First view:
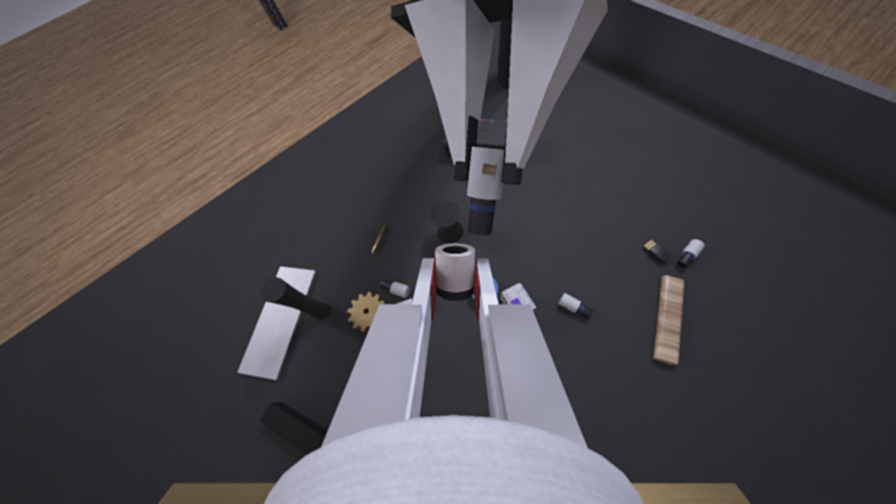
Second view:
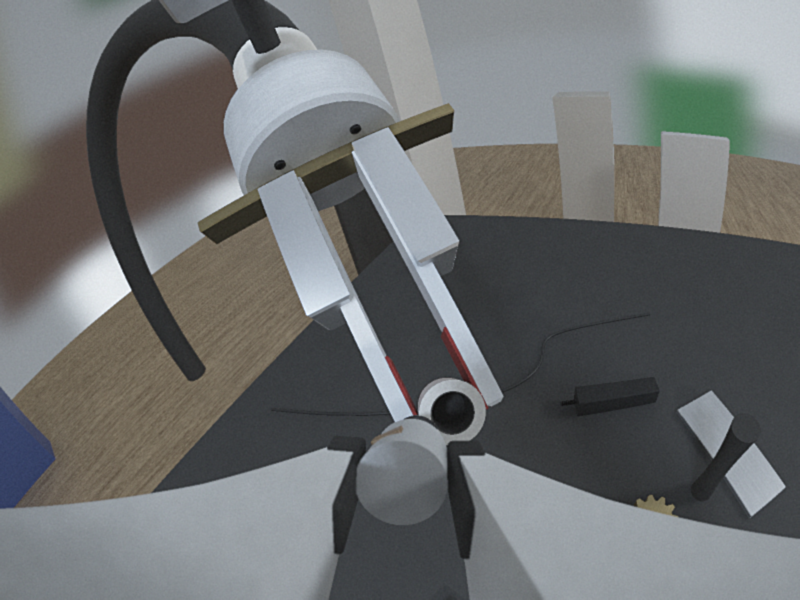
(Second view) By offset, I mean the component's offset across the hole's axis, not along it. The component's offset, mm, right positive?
-11.5 mm
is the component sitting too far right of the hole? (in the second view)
no
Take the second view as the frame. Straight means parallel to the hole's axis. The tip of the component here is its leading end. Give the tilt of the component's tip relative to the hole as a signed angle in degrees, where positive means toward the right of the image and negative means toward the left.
+5°
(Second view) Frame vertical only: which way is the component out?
Toward the bottom
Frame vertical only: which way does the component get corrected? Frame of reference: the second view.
Toward the top
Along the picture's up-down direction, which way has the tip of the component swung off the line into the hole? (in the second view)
Upward
